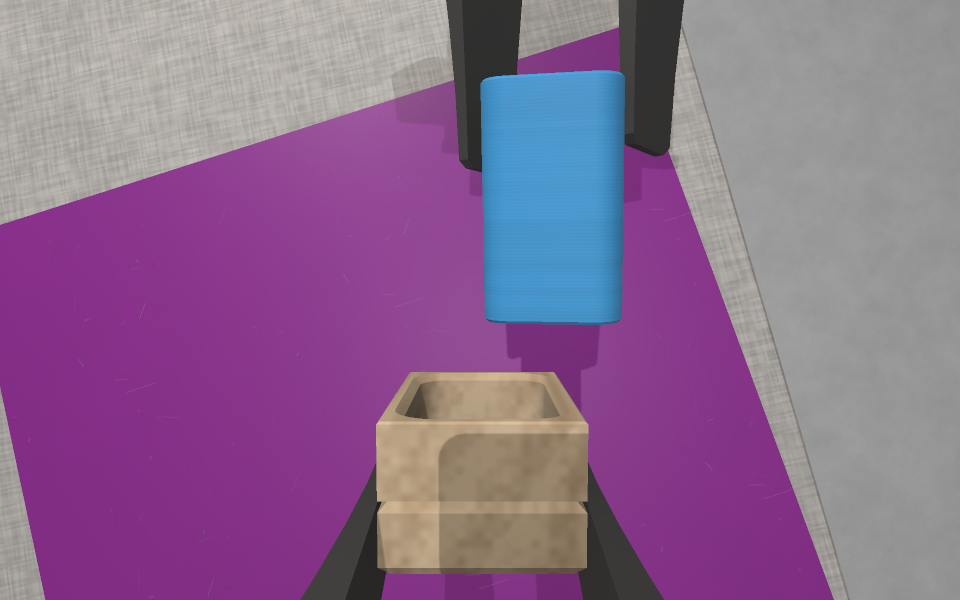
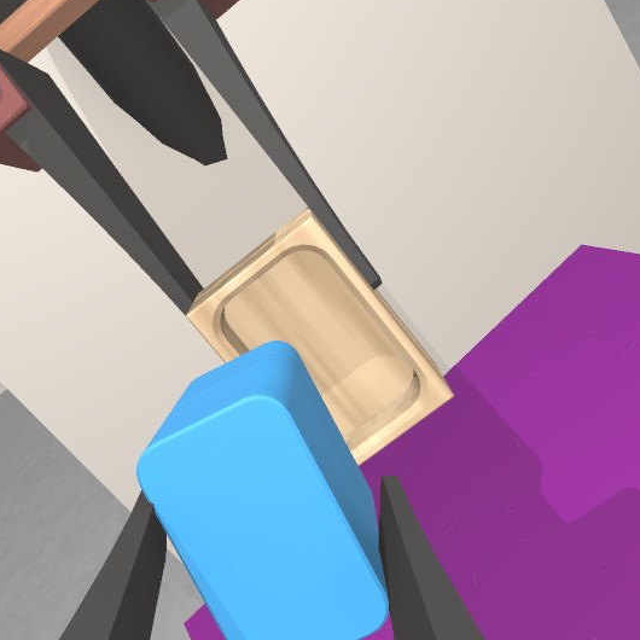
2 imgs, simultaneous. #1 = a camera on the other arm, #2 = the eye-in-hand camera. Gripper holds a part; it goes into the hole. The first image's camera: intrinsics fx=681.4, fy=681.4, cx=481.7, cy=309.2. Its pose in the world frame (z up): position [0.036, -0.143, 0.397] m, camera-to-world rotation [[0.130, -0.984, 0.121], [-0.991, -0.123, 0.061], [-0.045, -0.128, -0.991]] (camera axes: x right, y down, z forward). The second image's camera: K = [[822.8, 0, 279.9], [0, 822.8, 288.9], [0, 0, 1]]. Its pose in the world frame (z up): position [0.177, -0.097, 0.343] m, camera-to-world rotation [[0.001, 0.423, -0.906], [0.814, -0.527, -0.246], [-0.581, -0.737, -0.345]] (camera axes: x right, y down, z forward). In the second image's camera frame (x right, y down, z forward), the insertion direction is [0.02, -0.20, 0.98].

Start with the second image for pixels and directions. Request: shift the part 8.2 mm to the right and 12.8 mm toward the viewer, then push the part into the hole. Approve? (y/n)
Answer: No. Swing the part's tail end 4 degrees away from the viewer, pivoting on its leading end. Twist it 11 degrees anticlockwise, as seen from its tail end. Then make that move, and guide it straight in.
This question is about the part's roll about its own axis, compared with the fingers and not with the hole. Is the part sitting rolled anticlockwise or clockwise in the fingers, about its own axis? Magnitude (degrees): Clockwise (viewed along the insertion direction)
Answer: anticlockwise, 28 degrees
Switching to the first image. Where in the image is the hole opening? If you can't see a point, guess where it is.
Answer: (482, 392)
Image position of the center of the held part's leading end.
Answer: (558, 307)
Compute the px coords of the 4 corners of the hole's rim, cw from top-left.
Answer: (422, 374), (542, 374), (564, 417), (399, 417)
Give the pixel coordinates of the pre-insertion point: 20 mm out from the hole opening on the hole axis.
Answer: (482, 281)
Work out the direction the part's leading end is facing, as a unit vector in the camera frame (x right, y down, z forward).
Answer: [0.02, 0.99, 0.15]
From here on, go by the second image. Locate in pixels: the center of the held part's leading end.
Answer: (279, 449)
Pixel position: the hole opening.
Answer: (321, 357)
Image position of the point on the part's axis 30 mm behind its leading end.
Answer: (267, 515)
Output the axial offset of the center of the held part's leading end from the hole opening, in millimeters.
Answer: 15.0 mm
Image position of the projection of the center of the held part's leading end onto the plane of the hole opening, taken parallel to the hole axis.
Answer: (280, 419)
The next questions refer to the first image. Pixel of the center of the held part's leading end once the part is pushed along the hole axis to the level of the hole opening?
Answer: (558, 386)
